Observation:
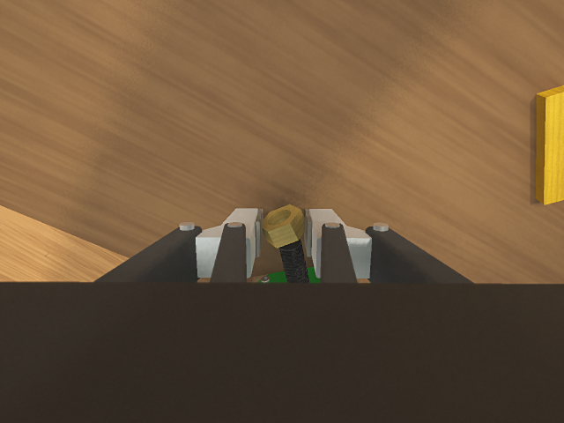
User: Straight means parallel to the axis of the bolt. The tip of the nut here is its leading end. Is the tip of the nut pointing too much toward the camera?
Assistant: Yes
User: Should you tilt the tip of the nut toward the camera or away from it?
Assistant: away
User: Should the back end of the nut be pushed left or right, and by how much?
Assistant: Right, 13°
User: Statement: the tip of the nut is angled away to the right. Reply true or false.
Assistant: true
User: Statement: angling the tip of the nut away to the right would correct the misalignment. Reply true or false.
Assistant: false
